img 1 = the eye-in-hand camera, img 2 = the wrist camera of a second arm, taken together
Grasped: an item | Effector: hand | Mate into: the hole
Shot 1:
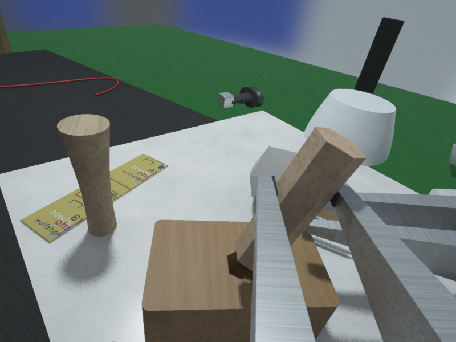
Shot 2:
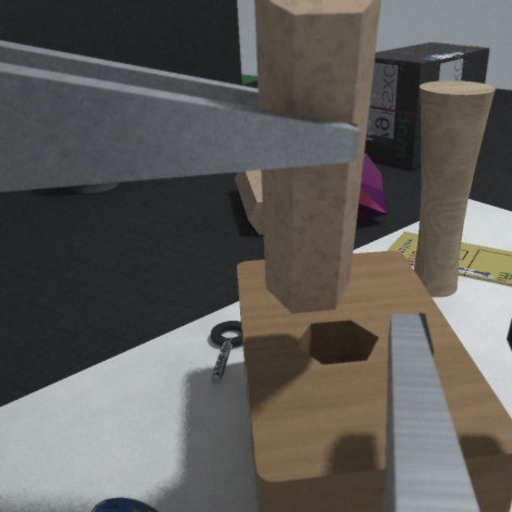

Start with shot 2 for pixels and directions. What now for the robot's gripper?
Swing the item's top 2° left and 17° away from the camera, pivoting on its bottom. Shift the item 8.2 mm right and 1.0 mm away from the camera. Then push it straight in.
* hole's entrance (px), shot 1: [245, 264]
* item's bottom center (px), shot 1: [253, 255]
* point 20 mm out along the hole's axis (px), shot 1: [251, 241]
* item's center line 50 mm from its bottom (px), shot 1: [306, 186]
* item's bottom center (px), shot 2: [308, 284]
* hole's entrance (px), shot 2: [337, 341]
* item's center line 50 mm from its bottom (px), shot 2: [314, 114]
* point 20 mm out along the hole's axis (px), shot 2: [338, 279]
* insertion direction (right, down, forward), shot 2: [0.00, 0.86, 0.51]
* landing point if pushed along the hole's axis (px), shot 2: [308, 343]
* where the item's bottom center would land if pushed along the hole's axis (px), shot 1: [247, 276]
